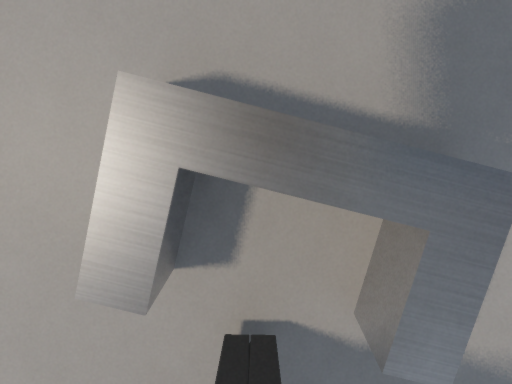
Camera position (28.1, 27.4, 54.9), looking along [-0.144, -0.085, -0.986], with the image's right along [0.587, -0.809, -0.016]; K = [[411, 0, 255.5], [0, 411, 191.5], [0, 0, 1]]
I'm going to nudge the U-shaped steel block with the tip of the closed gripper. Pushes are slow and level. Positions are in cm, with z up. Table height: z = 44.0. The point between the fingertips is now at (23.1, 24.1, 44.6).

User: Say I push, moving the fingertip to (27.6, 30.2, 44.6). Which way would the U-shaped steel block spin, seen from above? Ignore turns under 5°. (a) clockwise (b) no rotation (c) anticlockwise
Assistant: a
